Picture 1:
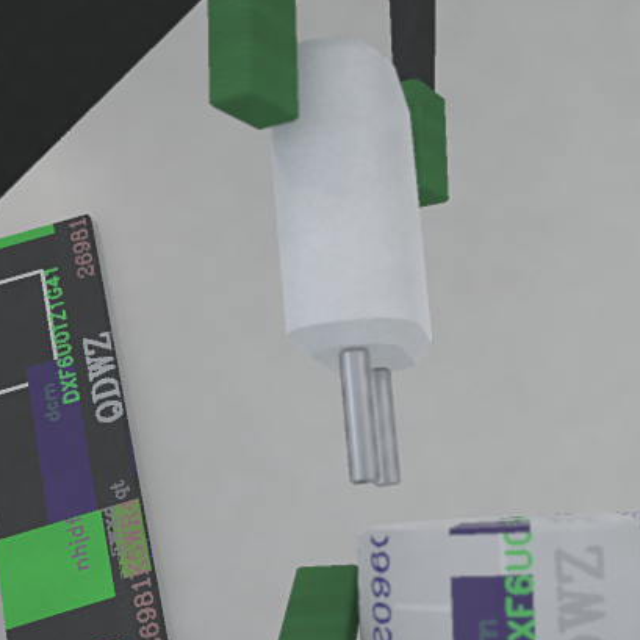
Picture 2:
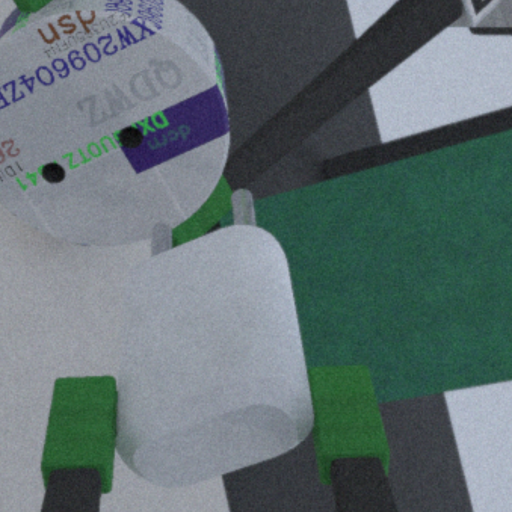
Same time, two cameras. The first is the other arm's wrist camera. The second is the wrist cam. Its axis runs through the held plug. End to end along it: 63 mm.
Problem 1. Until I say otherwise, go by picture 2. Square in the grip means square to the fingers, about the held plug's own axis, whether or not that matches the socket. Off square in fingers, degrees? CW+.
-23.8°

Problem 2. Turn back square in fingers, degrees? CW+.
+23.8°

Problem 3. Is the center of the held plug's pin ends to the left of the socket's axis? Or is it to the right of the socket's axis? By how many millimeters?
Right, 24 mm

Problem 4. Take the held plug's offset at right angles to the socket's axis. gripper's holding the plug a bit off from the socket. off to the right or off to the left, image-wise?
to the right

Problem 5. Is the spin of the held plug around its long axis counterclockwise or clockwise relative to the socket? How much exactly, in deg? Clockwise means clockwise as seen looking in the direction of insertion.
Clockwise, 0.3°

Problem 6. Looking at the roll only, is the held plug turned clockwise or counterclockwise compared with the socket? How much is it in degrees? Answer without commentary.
Clockwise, 0.3°

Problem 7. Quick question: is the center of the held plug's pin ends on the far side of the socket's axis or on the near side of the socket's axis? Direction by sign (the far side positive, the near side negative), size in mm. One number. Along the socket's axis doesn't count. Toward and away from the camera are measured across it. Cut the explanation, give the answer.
9

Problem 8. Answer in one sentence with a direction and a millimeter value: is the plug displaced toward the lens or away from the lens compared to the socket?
It is displaced 9 mm away from the lens.

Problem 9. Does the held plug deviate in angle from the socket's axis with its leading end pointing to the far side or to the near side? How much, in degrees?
Near side, 3.5°
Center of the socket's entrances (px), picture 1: [514, 519]
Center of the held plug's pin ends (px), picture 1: [377, 484]
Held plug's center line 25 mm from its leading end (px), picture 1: [362, 320]
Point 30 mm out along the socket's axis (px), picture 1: [506, 340]
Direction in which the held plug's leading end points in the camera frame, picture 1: [0.11, 0.99, -0.10]
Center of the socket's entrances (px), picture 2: [91, 155]
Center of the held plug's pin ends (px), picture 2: [201, 213]
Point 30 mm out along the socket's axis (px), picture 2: [78, 233]
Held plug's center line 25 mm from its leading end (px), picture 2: [205, 289]
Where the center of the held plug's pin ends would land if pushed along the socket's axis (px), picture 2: [200, 197]
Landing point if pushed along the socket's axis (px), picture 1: [379, 529]

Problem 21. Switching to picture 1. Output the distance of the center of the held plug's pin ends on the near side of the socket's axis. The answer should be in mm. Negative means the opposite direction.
14
